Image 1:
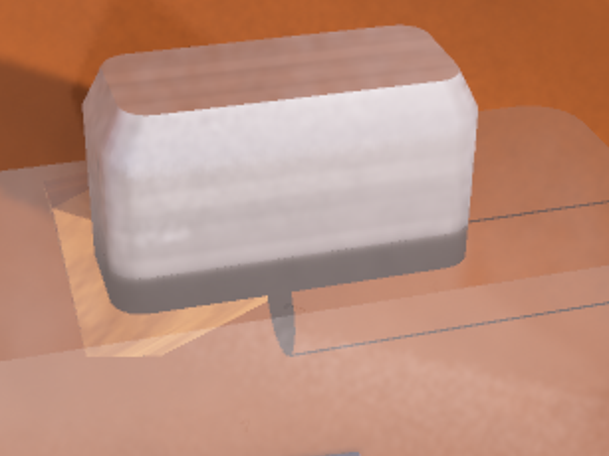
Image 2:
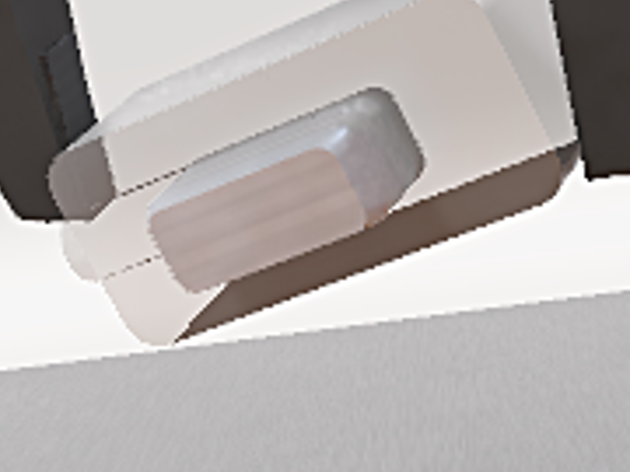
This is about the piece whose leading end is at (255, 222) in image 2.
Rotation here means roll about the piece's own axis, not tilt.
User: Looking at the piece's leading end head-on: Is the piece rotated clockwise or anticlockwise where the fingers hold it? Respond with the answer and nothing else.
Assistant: Anticlockwise

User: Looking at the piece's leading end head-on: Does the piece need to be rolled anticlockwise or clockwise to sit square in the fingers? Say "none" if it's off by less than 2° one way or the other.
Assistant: Clockwise
